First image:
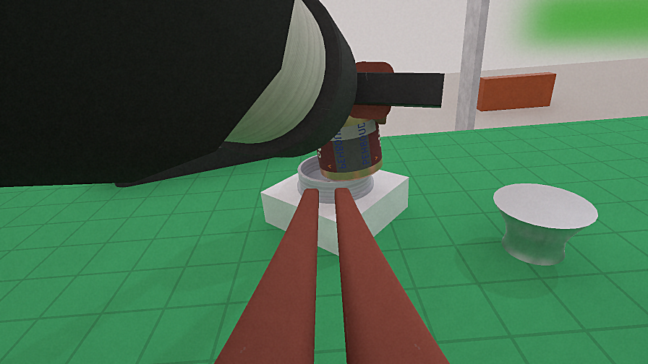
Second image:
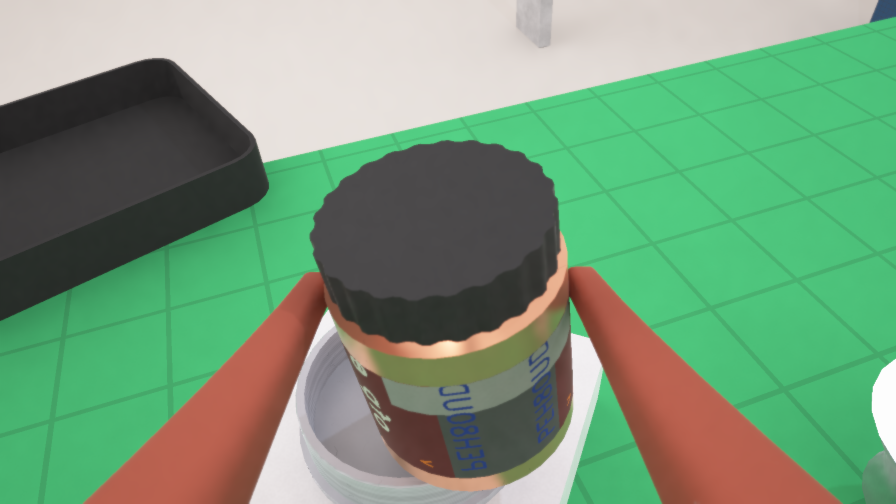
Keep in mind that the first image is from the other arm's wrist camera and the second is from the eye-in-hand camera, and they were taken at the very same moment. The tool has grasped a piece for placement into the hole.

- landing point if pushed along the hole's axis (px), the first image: (351, 171)
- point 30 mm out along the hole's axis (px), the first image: (332, 132)
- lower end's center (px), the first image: (351, 168)
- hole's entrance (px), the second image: (409, 378)
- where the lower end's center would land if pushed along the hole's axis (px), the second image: (475, 407)
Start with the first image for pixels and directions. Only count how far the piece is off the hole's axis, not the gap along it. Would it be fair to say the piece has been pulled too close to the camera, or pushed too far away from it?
pulled
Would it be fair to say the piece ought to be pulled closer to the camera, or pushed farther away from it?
pushed
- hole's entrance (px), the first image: (334, 165)
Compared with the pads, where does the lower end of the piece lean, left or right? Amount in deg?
8 degrees right
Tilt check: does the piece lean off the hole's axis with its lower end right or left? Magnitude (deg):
6 degrees right
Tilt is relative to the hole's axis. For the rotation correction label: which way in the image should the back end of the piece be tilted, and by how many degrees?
Right, 6°
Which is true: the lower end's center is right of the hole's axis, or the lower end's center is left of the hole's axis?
right
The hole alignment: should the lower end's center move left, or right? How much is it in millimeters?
15 mm left
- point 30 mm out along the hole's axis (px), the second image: (398, 306)
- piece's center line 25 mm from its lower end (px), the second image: (461, 341)
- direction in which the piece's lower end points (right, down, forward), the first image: [0.16, 0.91, 0.39]
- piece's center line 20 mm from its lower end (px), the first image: (348, 145)
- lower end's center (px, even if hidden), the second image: (474, 402)
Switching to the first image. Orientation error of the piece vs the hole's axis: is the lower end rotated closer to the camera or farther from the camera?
closer
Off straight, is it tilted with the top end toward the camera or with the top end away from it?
Top away
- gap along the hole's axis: 3 mm
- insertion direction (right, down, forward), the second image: [0.05, 0.73, 0.68]
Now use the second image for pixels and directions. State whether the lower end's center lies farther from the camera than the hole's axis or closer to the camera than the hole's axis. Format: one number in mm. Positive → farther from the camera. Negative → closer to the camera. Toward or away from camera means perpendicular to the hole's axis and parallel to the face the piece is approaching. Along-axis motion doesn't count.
-12
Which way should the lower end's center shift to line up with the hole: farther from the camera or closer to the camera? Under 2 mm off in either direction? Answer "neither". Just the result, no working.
farther
